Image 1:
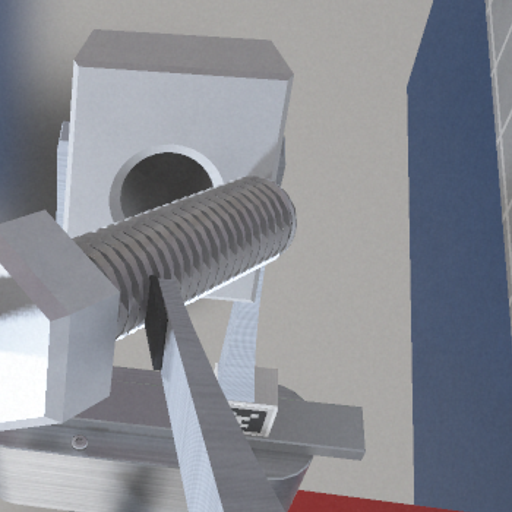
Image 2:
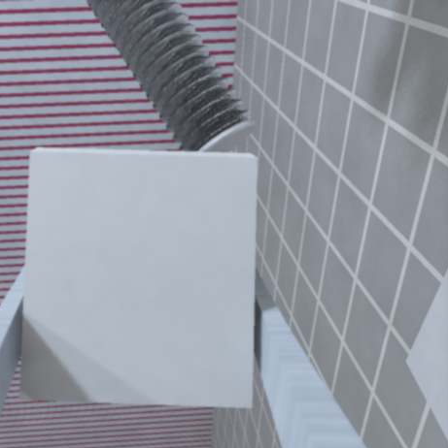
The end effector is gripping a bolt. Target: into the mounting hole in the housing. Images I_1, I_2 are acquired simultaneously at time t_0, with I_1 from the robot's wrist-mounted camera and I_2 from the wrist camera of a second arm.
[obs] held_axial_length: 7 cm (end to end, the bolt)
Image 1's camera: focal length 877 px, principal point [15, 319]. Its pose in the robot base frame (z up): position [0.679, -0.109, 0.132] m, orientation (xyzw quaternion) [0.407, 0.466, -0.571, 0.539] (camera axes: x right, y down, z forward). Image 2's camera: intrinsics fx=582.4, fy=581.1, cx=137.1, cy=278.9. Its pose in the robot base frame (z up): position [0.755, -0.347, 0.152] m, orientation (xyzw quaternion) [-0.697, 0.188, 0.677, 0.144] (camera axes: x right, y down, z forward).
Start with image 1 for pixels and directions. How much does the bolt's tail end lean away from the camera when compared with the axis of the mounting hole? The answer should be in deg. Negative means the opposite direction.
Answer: -9

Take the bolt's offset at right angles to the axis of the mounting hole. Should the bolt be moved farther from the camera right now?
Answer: No

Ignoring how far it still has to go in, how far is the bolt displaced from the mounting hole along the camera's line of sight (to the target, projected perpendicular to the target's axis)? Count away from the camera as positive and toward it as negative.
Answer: +3.5 mm

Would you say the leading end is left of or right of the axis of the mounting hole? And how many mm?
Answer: Right, 15.5 mm
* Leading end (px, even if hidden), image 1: [257, 218]
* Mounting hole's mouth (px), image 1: [166, 201]
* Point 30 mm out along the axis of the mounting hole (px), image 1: [164, 260]
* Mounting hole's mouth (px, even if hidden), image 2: [144, 175]
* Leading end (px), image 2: [224, 147]
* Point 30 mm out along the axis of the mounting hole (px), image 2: [148, 30]
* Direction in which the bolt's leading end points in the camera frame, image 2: [0.52, 0.85, -0.07]
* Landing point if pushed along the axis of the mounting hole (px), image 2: [223, 178]
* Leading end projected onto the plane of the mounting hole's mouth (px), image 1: [254, 207]
